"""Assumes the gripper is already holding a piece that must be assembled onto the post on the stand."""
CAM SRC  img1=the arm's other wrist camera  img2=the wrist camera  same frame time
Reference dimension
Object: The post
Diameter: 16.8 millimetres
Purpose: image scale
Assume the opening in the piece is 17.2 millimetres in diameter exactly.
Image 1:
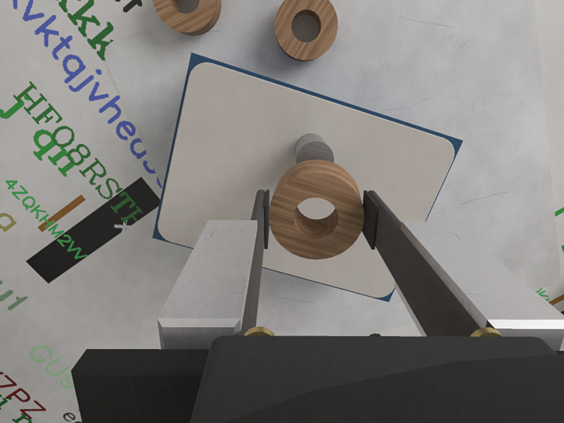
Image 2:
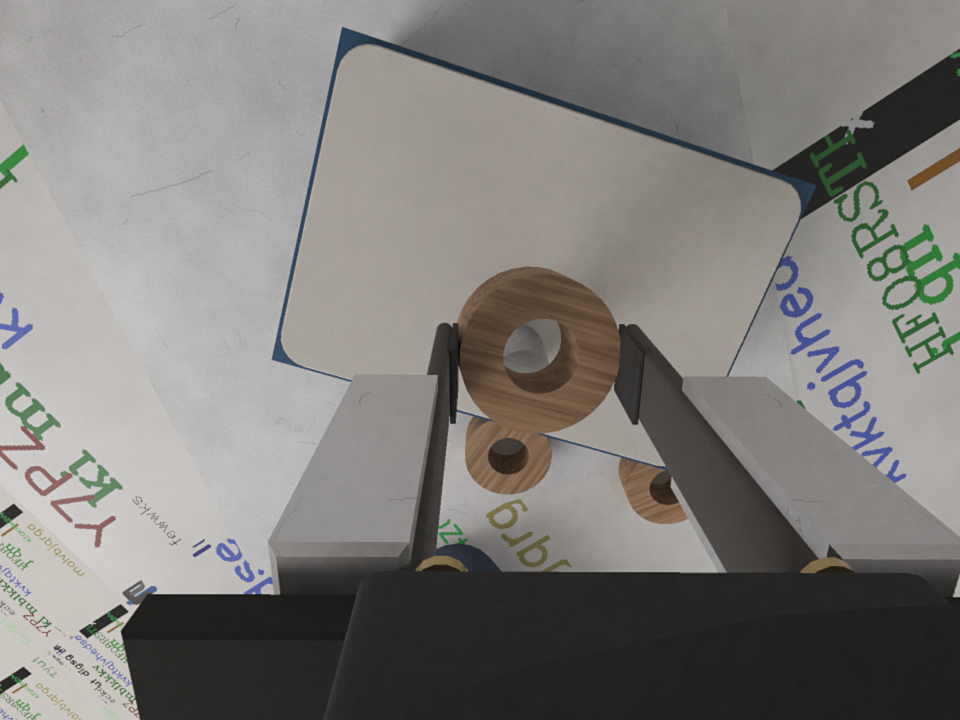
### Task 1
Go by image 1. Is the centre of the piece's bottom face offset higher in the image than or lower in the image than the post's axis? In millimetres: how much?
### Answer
Lower, 15 mm
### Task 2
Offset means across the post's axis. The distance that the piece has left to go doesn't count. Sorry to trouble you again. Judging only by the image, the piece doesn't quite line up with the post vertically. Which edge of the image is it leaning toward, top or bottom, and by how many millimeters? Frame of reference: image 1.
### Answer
Bottom, 15 mm
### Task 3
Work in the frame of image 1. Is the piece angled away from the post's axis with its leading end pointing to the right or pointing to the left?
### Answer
Right
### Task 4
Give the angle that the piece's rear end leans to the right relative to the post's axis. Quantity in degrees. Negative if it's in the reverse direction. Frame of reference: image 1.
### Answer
-6.0
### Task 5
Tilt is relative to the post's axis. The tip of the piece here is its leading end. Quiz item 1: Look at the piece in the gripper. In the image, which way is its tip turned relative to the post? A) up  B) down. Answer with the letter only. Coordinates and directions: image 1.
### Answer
A
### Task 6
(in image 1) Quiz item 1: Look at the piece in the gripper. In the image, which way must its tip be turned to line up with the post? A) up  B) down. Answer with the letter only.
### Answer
B
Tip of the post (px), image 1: [315, 160]
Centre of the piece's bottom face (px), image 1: [316, 201]
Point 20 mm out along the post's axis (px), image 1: [319, 170]
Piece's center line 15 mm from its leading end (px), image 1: [315, 215]
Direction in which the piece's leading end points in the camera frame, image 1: [0.10, -0.40, 0.91]
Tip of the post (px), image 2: [522, 379]
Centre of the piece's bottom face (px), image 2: [527, 339]
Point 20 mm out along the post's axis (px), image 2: [527, 408]
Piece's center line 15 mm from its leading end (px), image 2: [539, 353]
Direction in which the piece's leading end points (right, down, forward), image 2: [-0.11, -0.24, 0.96]
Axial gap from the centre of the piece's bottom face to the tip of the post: 12 mm
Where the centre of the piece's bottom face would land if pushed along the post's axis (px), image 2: [524, 326]
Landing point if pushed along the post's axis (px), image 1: [314, 193]
